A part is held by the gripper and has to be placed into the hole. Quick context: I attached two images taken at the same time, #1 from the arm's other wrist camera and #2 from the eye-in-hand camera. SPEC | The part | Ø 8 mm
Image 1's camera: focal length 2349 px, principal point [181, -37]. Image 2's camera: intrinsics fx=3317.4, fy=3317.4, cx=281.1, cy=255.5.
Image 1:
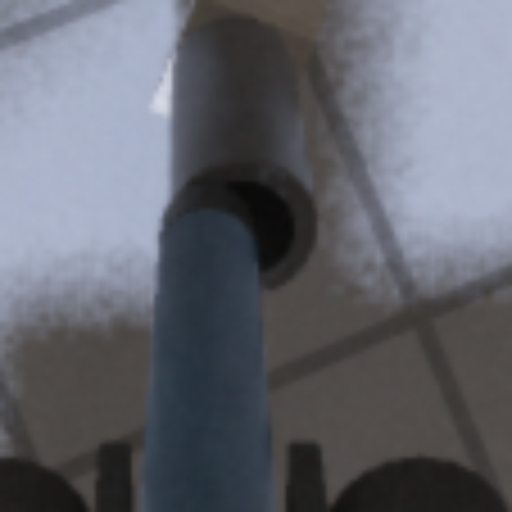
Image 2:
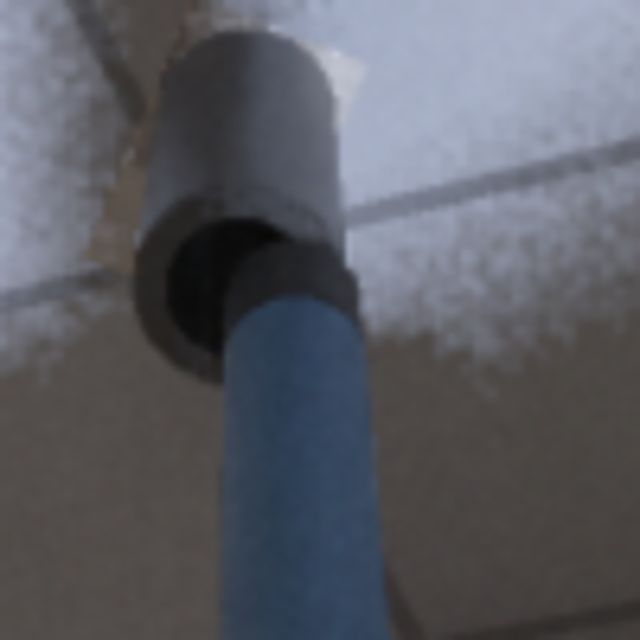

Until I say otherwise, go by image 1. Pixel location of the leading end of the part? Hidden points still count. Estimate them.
[207, 226]
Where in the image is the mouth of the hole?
[243, 228]
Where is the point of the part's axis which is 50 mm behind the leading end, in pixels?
[208, 428]
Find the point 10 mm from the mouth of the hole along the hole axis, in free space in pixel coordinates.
[246, 273]
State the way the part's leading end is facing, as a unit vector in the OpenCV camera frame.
[0.01, -0.15, 0.99]
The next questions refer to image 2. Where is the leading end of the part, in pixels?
[293, 297]
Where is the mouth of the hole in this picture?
[239, 288]
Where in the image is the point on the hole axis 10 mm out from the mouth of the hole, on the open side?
[237, 339]
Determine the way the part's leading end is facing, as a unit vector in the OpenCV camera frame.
[-0.01, -0.38, 0.93]
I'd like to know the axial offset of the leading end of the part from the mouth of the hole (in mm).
0 mm
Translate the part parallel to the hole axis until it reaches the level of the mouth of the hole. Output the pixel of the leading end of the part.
[293, 294]
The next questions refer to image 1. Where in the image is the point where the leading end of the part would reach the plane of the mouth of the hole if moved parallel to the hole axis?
[207, 224]
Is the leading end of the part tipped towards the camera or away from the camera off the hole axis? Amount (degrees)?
Away, 6°
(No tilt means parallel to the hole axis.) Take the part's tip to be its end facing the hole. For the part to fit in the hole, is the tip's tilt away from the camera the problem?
Yes
